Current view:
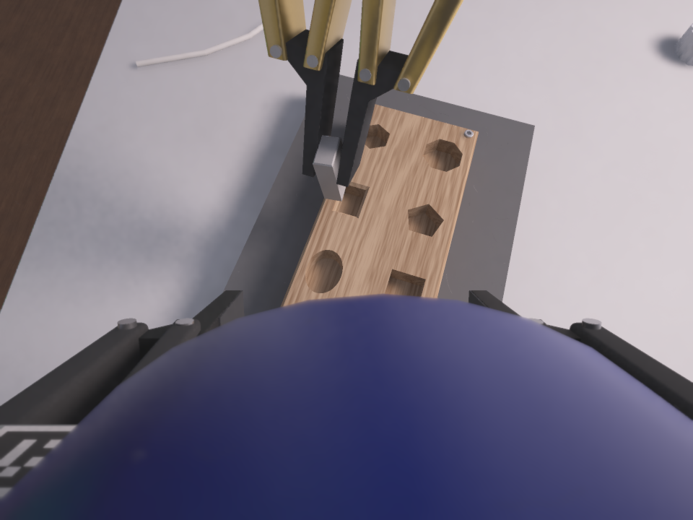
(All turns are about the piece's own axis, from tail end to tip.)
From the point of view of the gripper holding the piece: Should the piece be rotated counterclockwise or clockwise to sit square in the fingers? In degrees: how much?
clockwise, 4 deg
